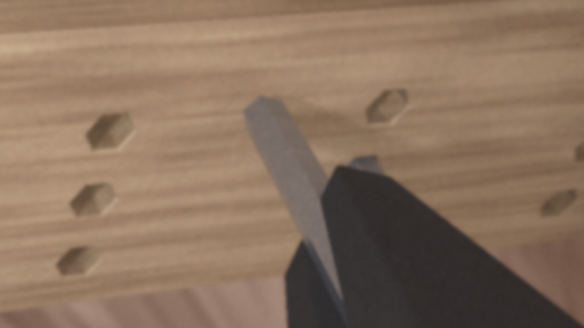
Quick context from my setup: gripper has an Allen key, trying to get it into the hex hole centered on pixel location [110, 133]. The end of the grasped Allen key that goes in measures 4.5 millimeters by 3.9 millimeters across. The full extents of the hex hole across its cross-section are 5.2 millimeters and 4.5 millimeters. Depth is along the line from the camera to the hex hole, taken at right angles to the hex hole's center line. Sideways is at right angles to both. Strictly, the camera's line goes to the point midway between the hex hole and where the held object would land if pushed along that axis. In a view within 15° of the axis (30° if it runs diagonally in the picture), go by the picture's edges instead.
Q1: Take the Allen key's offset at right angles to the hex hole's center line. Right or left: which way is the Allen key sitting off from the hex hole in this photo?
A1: right
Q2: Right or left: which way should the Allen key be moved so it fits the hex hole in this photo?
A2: left
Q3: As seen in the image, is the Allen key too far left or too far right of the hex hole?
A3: Too far right
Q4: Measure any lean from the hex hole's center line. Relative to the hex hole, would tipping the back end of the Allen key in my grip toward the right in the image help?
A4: Yes
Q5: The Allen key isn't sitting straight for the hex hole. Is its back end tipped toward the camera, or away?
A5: Toward
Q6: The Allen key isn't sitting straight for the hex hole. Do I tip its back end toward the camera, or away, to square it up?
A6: Away
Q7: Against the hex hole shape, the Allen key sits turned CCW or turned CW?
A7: CW
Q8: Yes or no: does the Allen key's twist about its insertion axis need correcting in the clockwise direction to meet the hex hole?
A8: No
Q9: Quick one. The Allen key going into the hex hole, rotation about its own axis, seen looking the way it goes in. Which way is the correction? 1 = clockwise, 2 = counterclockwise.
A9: 2
